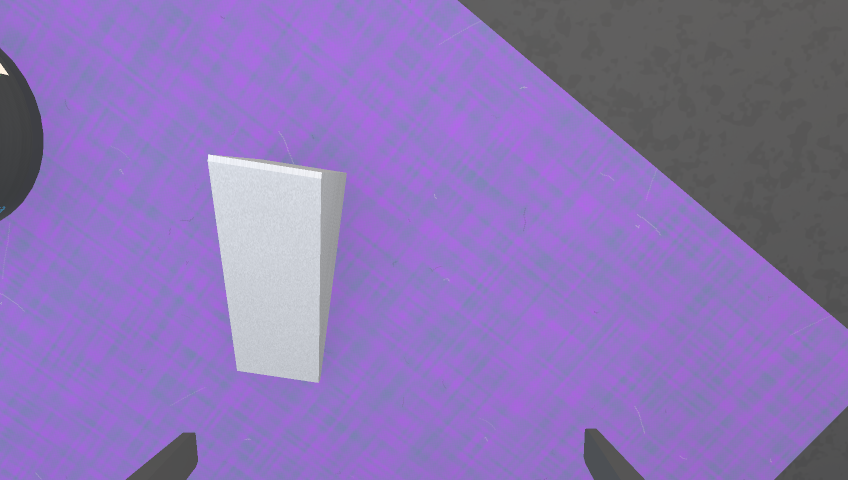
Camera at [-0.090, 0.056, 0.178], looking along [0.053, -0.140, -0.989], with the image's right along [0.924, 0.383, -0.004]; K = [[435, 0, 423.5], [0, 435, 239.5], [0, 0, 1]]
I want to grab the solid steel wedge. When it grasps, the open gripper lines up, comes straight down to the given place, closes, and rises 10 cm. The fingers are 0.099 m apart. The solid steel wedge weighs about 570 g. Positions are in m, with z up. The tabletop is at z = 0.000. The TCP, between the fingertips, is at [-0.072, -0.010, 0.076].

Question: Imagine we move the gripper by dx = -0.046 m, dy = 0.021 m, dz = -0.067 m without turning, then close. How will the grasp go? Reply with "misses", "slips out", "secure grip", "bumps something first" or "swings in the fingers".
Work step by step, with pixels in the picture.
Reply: Open fingertips: [190, 256] and [440, 253]
Their height above the table: 0.009 m
Way in: clear.
The fingers overlap it by 0.022 m from their tips.
Width at the pads: 0.035 m
Once gripped, the pads press on it head-on.
Weight: about 570 g
Center of mass: [283, 249], 0.003 m horizontally from the middle of where it's gripped
The pads can hold that.
Answer: secure grip
